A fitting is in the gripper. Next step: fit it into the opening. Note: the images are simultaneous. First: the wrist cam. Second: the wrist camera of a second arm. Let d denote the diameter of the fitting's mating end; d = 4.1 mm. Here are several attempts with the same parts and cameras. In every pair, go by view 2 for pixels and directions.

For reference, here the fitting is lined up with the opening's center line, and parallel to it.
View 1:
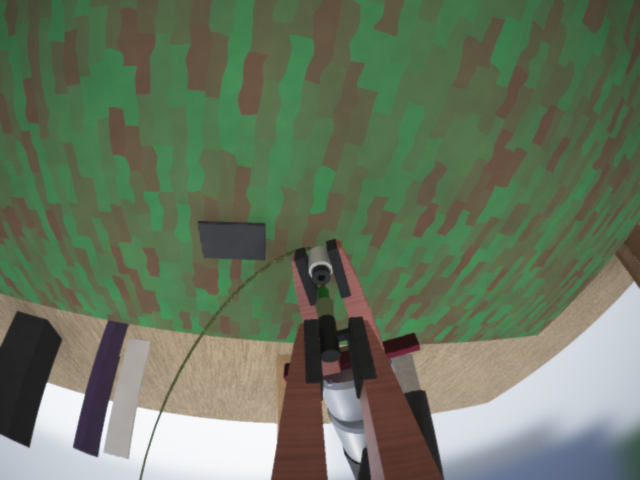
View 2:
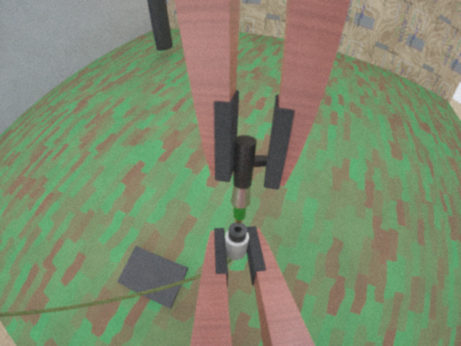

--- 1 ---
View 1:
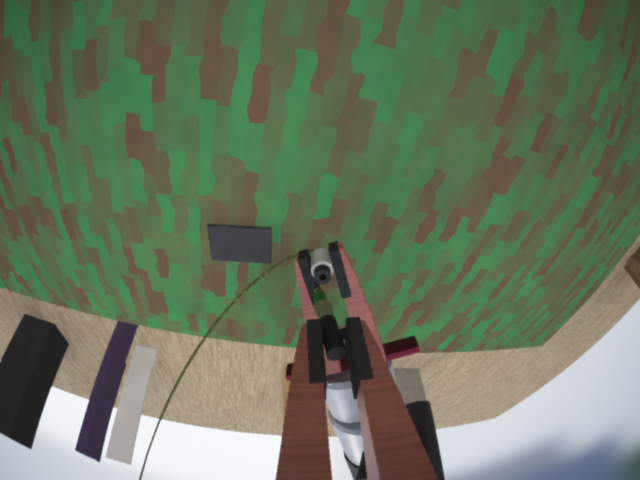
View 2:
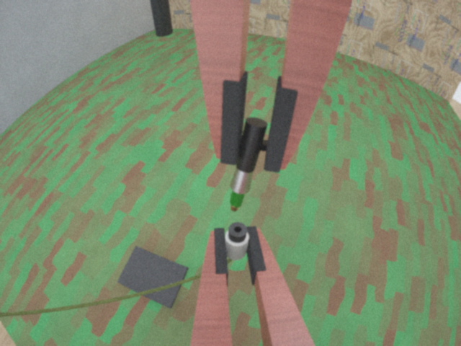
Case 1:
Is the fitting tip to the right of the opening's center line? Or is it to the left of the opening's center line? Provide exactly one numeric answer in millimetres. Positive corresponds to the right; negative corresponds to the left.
-2.9
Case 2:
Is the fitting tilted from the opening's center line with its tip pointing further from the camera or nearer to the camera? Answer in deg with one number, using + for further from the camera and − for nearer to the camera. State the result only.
-1
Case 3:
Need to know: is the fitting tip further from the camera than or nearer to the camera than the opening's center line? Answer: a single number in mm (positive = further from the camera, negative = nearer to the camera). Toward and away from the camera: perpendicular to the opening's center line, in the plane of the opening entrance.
1.8
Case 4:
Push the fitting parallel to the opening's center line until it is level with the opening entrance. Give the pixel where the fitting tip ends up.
(232, 226)
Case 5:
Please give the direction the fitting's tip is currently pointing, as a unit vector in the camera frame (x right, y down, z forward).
[-0.15, 0.77, 0.62]

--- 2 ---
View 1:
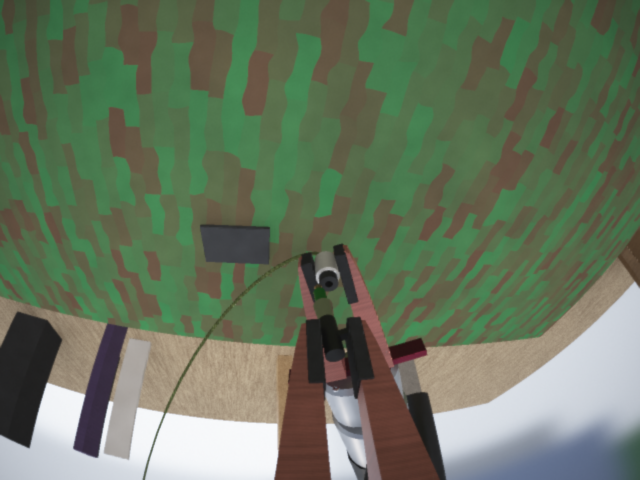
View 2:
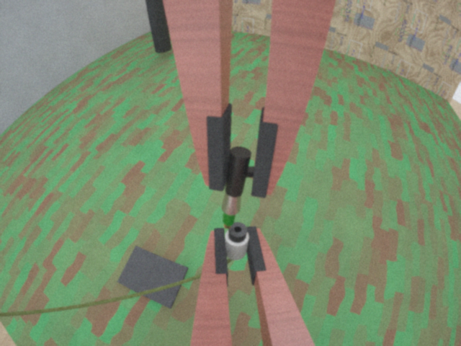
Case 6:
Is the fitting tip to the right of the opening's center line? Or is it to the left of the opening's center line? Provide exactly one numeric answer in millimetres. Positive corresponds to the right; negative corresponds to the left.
-5.9
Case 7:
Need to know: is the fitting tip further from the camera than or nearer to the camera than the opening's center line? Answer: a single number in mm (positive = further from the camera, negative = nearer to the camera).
0.4
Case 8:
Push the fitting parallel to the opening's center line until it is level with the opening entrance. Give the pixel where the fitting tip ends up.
(227, 228)
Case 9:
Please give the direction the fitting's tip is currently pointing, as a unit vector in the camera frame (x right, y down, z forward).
[-0.10, 0.77, 0.63]

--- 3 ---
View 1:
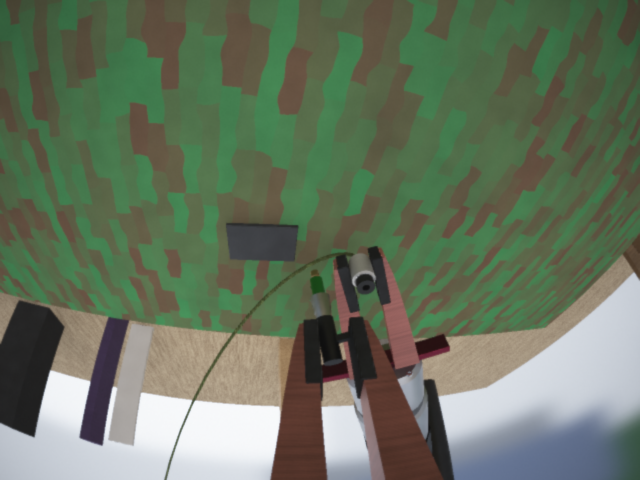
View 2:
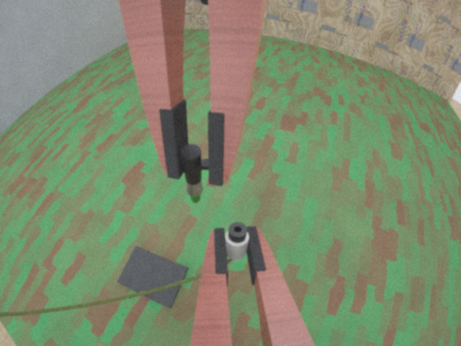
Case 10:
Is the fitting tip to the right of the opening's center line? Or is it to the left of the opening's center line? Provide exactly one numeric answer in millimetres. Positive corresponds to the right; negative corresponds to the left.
-24.0
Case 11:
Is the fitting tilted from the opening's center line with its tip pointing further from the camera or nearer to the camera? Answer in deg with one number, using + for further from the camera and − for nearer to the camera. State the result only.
19
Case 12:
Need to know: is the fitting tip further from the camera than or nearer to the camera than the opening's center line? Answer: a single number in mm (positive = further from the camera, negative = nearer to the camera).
21.2
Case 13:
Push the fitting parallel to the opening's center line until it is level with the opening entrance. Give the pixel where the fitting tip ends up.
(196, 202)
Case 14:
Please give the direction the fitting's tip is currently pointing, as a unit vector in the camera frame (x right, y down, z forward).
[-0.06, 0.53, 0.85]

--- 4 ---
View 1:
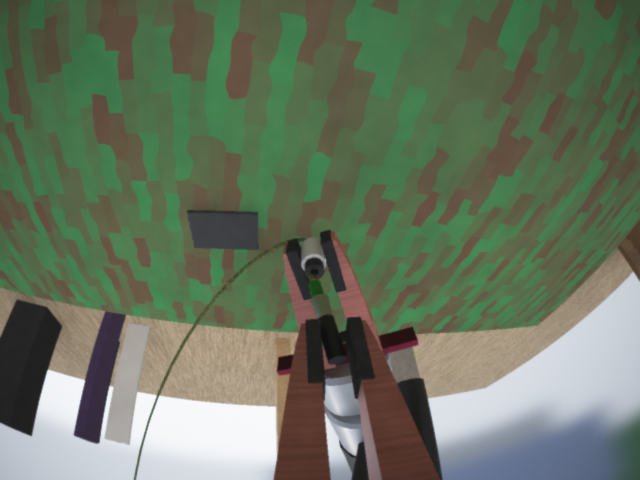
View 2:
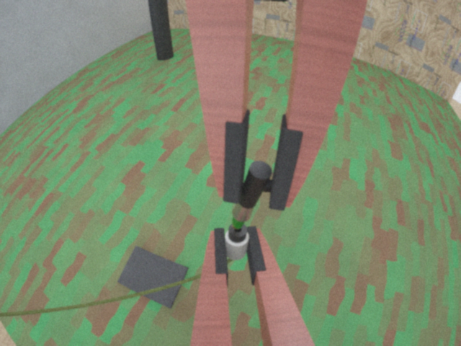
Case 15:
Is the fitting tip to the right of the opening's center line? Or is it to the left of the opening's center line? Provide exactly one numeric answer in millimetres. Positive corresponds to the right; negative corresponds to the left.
-1.3
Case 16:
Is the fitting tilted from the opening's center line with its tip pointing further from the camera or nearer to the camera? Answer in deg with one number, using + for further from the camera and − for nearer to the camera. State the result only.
12
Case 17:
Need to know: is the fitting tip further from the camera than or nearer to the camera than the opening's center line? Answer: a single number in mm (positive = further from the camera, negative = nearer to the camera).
-0.3
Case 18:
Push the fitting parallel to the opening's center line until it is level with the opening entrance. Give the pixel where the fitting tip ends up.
(235, 229)
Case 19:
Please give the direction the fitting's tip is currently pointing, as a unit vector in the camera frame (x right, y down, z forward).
[-0.14, 0.61, 0.78]
